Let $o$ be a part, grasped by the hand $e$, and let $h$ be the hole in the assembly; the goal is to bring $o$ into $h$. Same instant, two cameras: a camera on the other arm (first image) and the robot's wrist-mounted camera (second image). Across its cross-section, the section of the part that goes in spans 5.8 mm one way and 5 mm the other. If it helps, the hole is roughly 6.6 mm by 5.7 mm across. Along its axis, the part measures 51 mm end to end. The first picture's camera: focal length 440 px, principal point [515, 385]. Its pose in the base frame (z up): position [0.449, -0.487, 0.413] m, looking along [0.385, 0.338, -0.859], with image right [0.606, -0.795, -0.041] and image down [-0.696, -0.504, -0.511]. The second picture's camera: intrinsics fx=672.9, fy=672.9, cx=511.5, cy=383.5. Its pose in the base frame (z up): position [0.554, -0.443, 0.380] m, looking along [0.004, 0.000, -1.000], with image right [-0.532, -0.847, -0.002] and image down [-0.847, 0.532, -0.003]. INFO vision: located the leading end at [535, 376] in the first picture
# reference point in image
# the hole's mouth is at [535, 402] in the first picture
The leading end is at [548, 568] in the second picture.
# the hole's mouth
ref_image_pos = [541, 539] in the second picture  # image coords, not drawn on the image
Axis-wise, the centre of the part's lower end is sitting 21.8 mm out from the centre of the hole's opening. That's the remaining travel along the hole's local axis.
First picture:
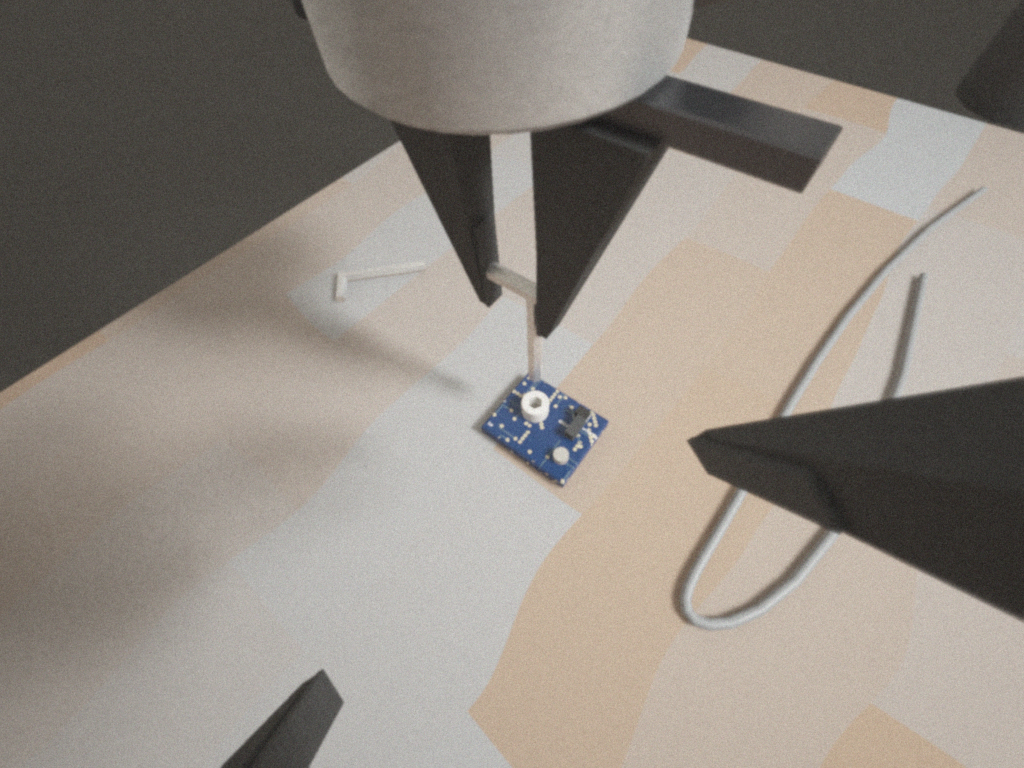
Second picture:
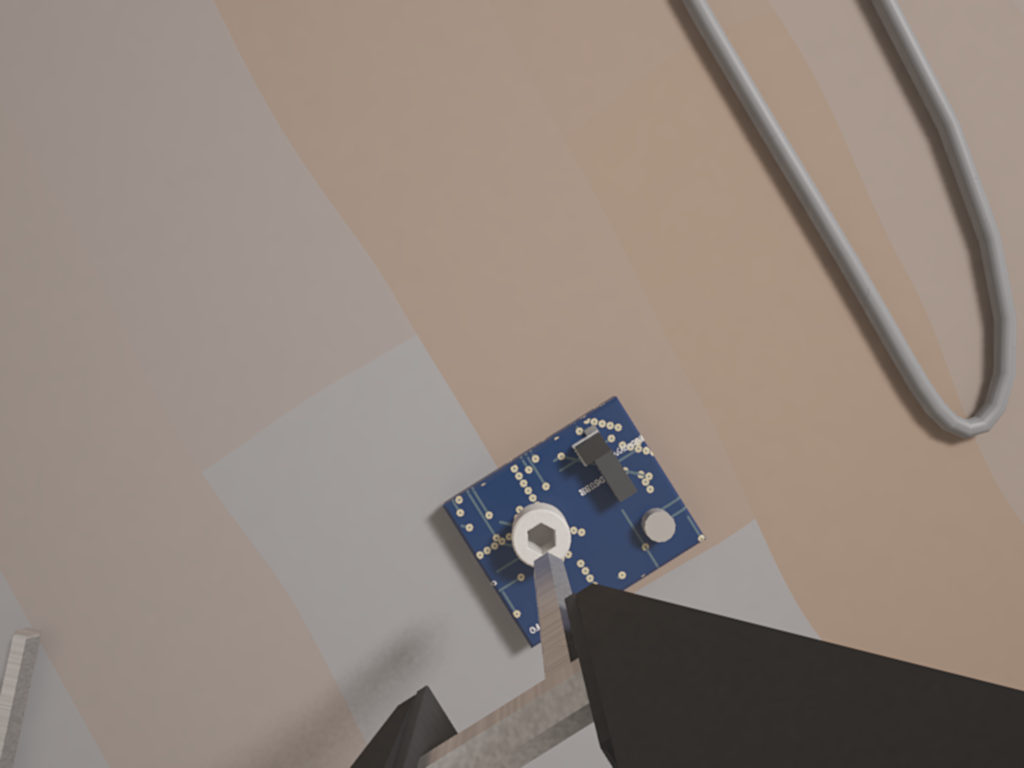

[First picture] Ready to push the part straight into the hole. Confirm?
Yes. It's lined up and straight, so slide it straight in.
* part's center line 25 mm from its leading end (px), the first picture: [534, 338]
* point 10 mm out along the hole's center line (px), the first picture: [535, 390]
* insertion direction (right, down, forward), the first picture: [0.04, 0.51, 0.86]
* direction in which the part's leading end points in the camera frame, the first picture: [0.04, 0.51, 0.86]
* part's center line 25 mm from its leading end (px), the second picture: [557, 618]
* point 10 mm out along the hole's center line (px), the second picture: [543, 551]
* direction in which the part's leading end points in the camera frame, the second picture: [0.00, 0.00, 1.00]
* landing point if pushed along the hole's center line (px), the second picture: [542, 539]
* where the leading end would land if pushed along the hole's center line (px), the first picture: [535, 402]
